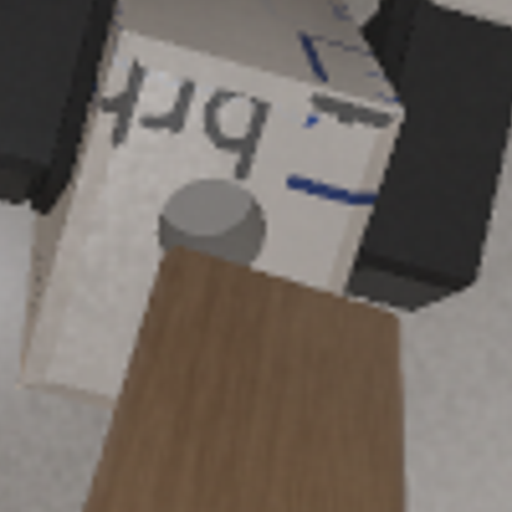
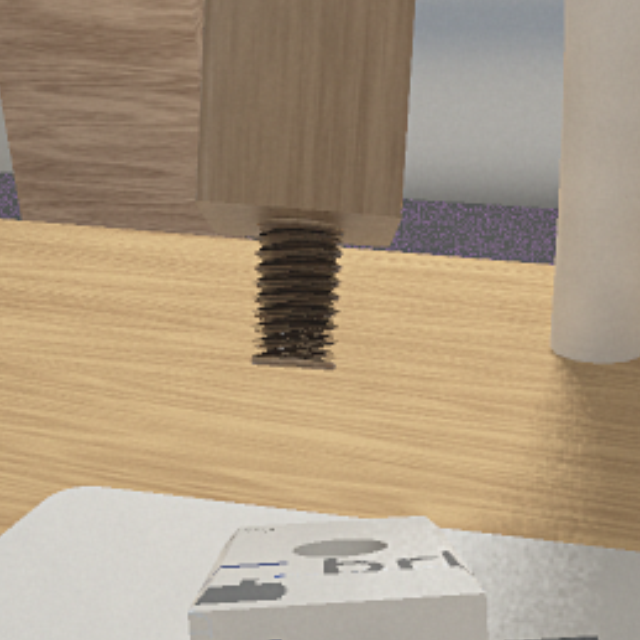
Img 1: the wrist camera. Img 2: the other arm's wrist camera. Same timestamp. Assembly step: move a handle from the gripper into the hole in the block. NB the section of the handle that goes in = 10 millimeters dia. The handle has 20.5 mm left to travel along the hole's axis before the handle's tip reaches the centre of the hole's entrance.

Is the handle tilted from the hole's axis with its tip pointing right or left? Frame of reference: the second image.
Left
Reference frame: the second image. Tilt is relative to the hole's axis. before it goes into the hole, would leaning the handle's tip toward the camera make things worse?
yes
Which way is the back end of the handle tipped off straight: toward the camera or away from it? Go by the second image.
The back end is tipped away from the camera.
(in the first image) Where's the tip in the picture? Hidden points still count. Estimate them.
(259, 328)
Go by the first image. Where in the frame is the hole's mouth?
(211, 230)
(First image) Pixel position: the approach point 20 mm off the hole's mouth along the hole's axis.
(222, 296)
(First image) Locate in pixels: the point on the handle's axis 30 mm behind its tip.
(239, 459)
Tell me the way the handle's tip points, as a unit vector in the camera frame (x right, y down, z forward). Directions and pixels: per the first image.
[0.06, -0.33, 0.94]
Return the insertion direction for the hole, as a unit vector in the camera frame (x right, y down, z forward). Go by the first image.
[-0.07, -0.34, 0.94]
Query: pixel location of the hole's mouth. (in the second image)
(340, 547)
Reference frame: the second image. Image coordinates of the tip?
(293, 367)
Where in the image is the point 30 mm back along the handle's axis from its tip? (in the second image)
(308, 87)
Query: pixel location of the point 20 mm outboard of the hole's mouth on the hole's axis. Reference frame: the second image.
(329, 370)
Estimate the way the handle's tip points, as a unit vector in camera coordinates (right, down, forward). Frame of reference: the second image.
[-0.07, 0.99, 0.13]
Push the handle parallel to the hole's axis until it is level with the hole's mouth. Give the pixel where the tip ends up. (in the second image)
(304, 547)
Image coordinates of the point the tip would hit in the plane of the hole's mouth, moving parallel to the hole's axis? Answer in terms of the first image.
(244, 257)
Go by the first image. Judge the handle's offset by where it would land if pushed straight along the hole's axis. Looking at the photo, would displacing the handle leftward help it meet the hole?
Yes
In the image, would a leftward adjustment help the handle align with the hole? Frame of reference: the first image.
Yes
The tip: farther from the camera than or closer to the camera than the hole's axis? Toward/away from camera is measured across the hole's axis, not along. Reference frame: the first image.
Farther
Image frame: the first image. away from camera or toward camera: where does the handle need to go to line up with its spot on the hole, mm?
toward camera, 3.5 mm
